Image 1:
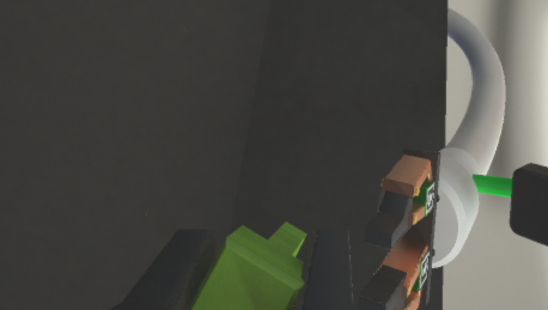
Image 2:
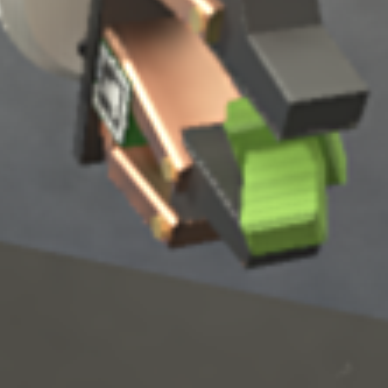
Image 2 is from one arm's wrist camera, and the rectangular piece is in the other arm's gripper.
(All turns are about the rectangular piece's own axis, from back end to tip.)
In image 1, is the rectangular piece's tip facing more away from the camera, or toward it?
away
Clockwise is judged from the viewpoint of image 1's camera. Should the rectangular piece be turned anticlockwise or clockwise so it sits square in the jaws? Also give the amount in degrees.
anticlockwise, 27°
